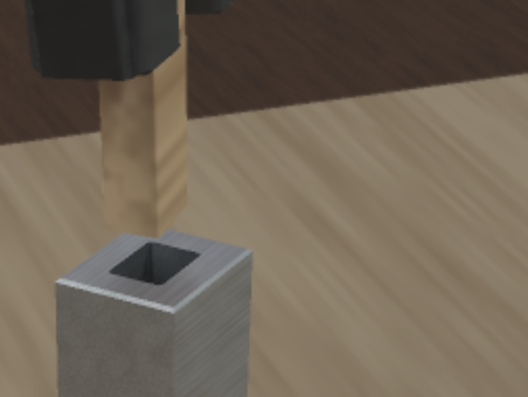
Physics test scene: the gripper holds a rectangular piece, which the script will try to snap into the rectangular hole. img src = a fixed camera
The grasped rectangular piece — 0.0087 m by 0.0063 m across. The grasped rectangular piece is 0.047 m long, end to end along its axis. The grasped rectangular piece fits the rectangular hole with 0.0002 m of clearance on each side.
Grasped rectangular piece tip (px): (146, 216)
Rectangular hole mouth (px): (155, 263)
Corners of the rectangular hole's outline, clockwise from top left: (106, 272), (149, 240), (202, 253), (160, 286)
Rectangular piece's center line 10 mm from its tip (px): (144, 128)
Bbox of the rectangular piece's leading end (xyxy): [103, 194, 189, 238]
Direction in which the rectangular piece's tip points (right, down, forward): [0.07, 0.79, 0.61]
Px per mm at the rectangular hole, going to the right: 9.3
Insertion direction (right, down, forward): [0.04, 0.82, 0.57]
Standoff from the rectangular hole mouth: 4.9 mm
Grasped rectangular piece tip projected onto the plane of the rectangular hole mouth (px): (146, 258)
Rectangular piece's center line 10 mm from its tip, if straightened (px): (147, 126)

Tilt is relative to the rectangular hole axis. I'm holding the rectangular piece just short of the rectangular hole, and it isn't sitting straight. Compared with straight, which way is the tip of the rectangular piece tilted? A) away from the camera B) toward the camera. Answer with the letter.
A

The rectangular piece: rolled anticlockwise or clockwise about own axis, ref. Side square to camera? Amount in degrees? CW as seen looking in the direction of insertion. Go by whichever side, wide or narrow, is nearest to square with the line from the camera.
23 deg clockwise

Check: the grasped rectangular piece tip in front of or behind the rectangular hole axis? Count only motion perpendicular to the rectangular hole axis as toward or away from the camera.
Behind

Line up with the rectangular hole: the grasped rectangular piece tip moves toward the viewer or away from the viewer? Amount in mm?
1.3 mm toward

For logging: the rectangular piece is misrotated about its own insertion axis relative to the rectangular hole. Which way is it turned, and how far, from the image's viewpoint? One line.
counterclockwise 8 degrees

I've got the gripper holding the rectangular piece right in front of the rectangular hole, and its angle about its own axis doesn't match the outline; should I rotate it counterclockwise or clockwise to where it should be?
Rotate it 8° clockwise.

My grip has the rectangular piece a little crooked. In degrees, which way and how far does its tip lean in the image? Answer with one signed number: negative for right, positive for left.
-2°
